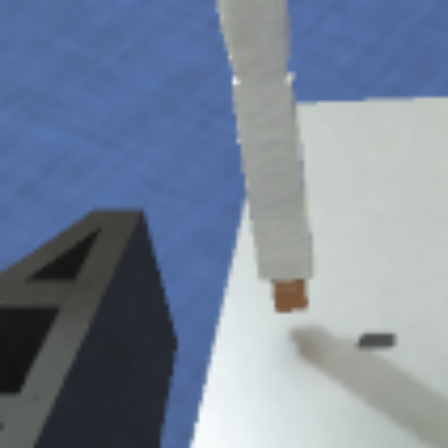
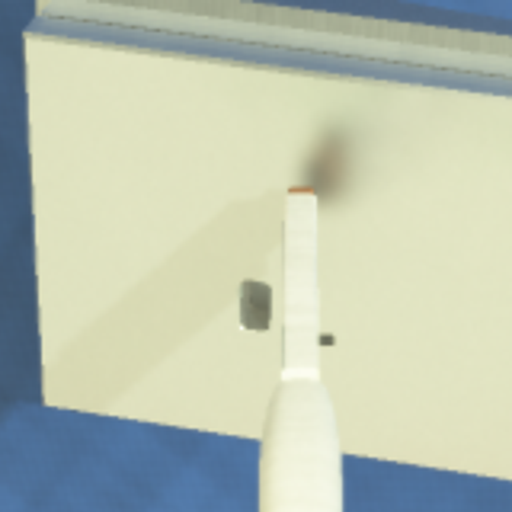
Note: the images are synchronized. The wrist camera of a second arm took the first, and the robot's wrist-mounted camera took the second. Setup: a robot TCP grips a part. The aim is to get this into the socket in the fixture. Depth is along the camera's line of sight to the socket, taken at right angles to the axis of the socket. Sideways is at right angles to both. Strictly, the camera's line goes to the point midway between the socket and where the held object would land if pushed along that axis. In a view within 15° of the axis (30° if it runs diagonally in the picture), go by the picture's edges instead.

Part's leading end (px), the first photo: (291, 307)
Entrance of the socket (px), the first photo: (376, 340)
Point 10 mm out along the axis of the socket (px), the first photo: (368, 284)
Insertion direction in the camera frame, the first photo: [0.04, 0.77, 0.64]
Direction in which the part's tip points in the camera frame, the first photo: [0.03, 0.88, 0.48]
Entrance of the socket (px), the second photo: (254, 307)
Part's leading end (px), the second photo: (300, 209)
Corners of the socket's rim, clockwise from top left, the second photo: (241, 280), (271, 285), (268, 333), (239, 328)
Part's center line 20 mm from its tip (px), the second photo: (300, 324)
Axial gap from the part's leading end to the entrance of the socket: 2.8 mm
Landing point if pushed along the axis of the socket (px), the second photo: (306, 196)
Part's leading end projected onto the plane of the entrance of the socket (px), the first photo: (294, 322)

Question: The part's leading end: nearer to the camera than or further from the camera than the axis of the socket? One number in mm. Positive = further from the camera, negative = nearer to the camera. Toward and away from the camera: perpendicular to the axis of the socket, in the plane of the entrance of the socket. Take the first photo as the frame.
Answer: +6.4

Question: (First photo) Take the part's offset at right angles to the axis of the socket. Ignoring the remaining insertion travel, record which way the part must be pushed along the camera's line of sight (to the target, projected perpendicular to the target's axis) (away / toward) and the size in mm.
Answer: Toward, 6.4 mm

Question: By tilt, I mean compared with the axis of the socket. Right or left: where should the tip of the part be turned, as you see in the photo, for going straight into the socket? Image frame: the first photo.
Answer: right

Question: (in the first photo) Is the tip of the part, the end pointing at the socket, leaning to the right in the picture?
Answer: No

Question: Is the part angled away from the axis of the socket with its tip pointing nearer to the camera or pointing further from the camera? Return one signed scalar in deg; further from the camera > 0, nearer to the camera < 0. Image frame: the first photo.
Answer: -11

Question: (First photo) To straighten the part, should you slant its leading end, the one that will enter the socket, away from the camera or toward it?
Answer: away
